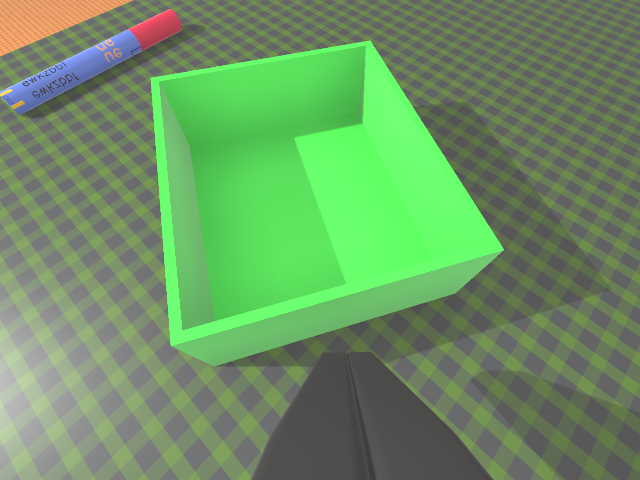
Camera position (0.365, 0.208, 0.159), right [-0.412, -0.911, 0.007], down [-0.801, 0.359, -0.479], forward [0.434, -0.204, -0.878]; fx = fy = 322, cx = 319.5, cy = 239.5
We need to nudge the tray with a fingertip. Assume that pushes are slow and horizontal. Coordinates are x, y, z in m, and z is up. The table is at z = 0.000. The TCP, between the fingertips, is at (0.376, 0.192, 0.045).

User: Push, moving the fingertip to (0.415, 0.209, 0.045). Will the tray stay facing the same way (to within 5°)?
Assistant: No.

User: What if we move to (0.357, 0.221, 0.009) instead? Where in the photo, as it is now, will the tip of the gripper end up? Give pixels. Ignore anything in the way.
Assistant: (296, 452)

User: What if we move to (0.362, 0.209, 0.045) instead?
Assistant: (318, 425)

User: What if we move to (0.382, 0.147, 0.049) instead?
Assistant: (452, 287)

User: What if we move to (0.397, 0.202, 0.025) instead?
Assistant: (297, 327)
